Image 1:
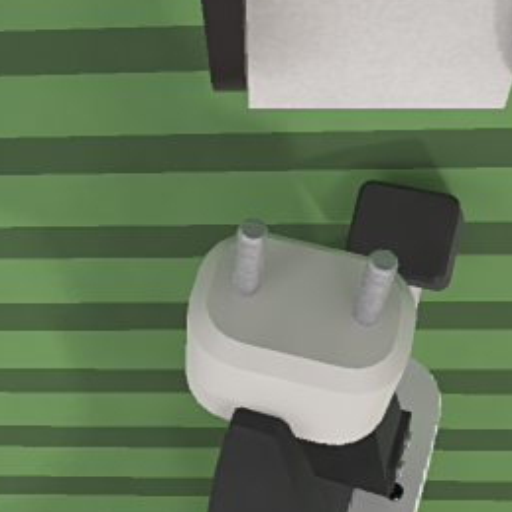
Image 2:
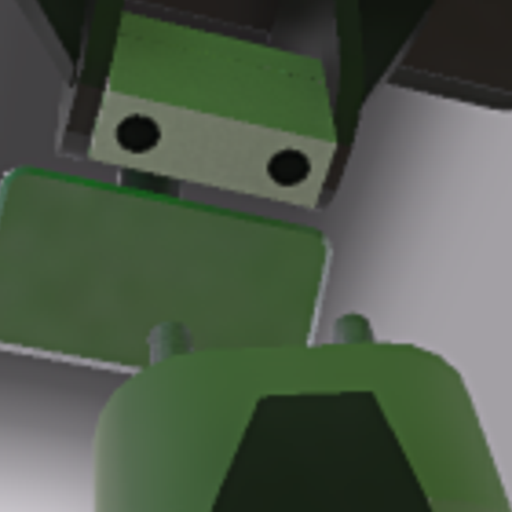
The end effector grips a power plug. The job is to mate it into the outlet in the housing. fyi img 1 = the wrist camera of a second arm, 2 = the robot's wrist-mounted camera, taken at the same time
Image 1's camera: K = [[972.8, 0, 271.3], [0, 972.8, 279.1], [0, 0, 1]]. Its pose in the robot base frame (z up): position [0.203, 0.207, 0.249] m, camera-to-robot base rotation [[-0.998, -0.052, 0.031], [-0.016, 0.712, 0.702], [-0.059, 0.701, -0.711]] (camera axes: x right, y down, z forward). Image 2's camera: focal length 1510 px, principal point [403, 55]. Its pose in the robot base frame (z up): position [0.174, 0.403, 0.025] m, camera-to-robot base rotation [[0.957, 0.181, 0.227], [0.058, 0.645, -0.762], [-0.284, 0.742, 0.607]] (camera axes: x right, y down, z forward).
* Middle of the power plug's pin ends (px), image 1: [318, 244]
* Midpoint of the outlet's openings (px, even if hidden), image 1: [374, 76]
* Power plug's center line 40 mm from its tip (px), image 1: [289, 369]
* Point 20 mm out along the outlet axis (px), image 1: [360, 180]
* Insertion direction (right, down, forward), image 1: [0.00, -0.51, -0.86]
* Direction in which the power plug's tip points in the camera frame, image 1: [0.09, -0.52, -0.85]
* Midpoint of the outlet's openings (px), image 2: [214, 151]
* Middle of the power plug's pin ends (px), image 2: [261, 330]
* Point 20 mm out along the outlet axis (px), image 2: [217, 239]
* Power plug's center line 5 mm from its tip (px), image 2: [267, 361]
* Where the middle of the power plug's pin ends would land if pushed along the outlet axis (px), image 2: [249, 177]
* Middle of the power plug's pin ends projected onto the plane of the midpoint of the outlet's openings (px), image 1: [330, 92]

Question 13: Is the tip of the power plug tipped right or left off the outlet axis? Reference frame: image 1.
Right

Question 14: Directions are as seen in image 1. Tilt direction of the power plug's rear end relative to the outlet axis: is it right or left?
Left

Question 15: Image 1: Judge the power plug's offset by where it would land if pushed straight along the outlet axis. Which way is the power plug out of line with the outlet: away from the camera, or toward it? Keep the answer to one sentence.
It is out of line toward the camera.

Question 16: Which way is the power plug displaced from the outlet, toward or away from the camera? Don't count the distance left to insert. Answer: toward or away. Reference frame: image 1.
toward

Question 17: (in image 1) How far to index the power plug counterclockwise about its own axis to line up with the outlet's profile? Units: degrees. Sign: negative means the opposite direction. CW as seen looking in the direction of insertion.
-13

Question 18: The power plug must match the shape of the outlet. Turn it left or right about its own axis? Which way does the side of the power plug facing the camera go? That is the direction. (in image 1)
Right

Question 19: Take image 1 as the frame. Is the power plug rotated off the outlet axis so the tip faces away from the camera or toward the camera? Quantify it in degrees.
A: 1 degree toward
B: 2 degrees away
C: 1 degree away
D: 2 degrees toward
B

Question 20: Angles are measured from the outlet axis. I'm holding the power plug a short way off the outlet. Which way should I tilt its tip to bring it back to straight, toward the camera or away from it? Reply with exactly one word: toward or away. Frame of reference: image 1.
toward

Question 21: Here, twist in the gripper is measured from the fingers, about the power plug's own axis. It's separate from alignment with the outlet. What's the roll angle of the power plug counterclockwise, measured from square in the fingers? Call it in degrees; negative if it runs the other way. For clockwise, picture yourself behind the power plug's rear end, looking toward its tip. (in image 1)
-6

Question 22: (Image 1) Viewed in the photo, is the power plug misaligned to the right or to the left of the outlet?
Left

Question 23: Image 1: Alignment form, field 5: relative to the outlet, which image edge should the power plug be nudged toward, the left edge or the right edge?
Right edge

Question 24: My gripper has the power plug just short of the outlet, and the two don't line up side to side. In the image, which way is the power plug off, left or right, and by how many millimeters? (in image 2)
Right, 4 mm

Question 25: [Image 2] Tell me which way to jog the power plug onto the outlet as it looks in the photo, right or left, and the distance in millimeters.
Left, 4 millimeters

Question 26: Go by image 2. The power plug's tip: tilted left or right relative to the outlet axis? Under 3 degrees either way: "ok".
Left
